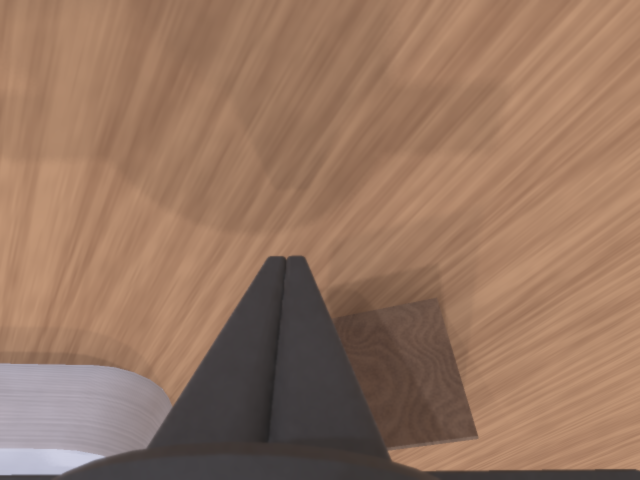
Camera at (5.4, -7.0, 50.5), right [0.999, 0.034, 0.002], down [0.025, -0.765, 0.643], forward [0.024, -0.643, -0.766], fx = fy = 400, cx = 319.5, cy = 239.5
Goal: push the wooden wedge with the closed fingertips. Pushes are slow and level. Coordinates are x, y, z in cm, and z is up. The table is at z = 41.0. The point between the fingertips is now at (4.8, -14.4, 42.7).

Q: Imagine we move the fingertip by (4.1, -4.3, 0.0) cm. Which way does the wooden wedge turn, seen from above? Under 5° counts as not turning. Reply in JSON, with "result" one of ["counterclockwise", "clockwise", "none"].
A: {"result": "clockwise"}
